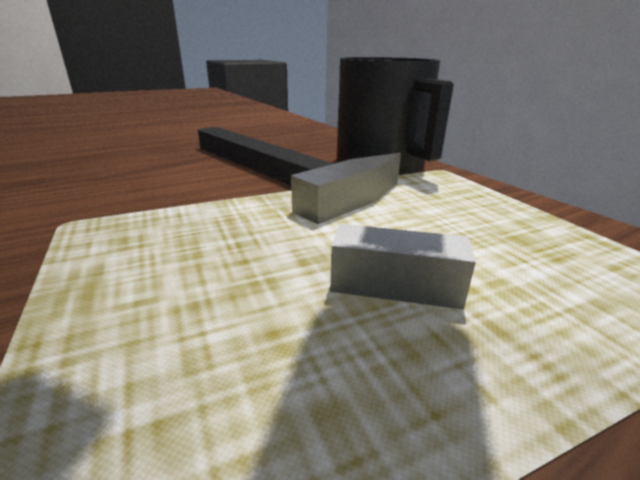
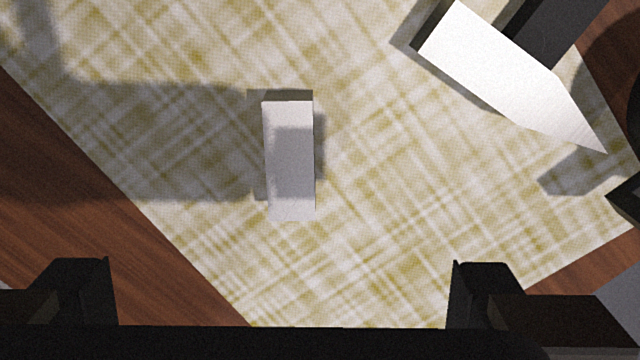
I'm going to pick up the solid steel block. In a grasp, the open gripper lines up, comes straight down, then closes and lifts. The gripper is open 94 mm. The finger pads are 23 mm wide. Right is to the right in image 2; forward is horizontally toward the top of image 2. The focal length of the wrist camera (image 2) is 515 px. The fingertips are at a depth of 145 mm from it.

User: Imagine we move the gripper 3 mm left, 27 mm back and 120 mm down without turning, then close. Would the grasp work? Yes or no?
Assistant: Yes

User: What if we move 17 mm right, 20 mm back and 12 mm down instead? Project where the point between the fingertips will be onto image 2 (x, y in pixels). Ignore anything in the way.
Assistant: (339, 325)

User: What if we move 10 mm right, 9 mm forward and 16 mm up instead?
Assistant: (315, 299)

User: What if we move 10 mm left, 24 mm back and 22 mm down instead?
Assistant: (259, 315)

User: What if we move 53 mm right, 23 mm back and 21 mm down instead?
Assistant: (444, 316)

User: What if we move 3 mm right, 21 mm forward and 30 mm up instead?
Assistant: (283, 292)

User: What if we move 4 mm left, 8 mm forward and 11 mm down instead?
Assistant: (269, 248)
